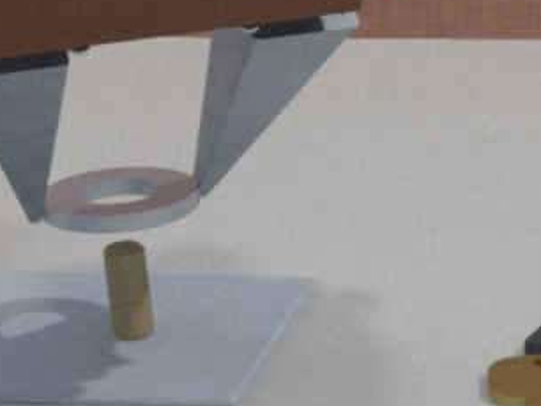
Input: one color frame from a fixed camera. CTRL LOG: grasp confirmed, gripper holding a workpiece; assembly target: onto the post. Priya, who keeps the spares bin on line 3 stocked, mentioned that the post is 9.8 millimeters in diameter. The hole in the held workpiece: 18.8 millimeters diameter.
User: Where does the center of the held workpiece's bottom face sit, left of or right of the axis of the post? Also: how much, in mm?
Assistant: 1 mm right

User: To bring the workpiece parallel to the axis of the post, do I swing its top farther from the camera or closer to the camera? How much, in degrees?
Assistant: 0°

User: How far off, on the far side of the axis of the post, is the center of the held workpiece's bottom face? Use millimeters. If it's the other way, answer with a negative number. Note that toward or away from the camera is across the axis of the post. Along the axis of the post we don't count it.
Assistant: -1

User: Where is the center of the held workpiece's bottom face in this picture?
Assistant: (120, 207)

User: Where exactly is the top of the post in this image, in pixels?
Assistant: (123, 245)

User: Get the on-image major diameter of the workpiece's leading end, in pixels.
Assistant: 159

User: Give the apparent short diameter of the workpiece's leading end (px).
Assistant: 49

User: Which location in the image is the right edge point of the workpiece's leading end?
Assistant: (199, 200)

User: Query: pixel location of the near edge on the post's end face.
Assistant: (123, 251)

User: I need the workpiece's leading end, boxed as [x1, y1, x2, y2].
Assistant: [41, 183, 199, 233]

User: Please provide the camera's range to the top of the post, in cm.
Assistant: 52.5 cm

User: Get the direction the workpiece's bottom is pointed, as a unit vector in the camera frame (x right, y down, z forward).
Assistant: [0.04, 0.89, 0.46]

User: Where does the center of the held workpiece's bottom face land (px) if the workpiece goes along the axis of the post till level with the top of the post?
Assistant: (125, 246)
